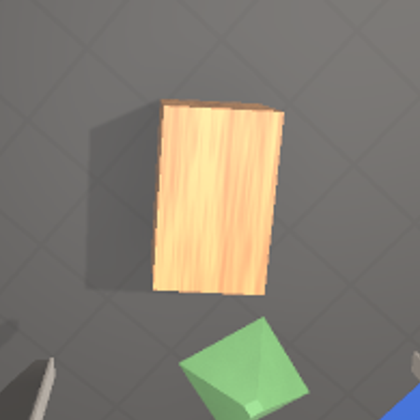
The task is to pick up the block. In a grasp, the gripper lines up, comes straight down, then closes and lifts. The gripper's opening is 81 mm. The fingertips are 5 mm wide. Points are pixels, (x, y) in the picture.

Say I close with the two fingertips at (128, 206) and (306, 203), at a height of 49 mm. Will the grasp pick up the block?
Yes.
